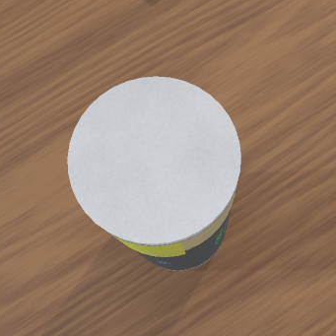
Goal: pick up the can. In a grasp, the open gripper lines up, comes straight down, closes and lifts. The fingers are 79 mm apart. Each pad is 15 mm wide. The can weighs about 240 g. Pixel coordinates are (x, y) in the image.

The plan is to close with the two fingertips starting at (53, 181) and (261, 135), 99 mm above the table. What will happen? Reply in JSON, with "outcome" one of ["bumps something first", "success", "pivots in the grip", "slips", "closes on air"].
{"outcome": "success"}
